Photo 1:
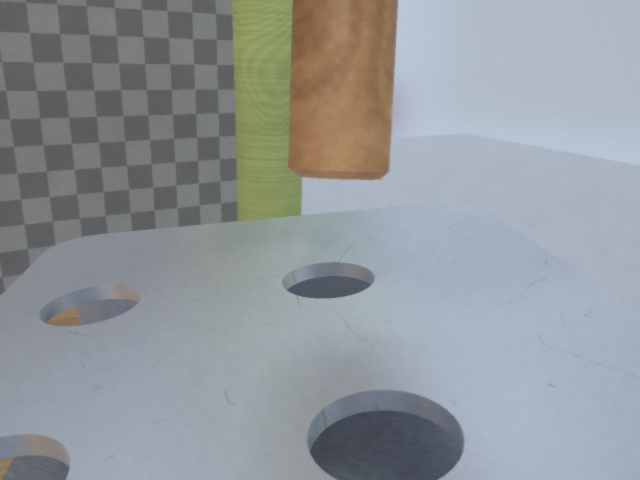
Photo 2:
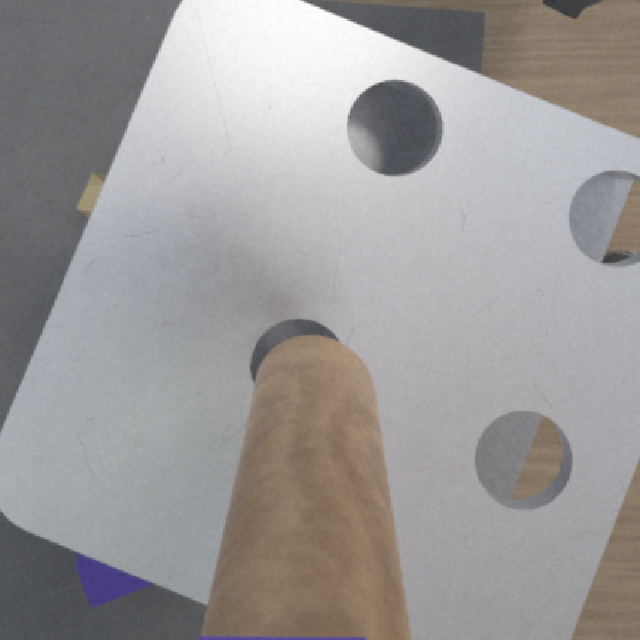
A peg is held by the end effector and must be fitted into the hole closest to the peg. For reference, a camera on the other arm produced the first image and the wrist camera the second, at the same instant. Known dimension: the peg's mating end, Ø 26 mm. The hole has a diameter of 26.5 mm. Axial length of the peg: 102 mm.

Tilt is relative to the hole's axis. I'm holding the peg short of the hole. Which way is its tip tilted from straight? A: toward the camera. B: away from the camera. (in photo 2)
A
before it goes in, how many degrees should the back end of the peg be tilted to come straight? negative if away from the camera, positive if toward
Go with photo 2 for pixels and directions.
+3°
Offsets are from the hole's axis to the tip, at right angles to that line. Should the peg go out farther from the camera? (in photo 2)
Yes
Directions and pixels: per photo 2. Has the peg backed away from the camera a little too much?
No
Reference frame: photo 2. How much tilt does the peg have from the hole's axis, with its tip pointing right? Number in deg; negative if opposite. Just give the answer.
11
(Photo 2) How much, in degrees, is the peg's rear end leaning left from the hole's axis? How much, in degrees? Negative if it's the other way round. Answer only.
11
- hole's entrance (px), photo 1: (328, 279)
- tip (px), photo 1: (338, 177)
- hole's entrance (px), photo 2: (298, 368)
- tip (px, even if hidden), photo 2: (314, 387)
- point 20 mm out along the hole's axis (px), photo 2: (309, 401)
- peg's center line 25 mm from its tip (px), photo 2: (312, 461)
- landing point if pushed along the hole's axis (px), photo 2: (296, 339)
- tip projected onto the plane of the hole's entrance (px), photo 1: (343, 287)
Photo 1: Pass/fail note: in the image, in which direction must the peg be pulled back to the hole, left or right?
Left
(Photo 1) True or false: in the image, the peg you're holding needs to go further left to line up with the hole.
True
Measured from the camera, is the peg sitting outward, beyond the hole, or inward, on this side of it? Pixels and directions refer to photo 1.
Inward
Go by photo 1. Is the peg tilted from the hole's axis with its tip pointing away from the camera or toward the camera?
toward
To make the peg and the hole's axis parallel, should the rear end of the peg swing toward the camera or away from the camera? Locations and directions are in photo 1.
toward
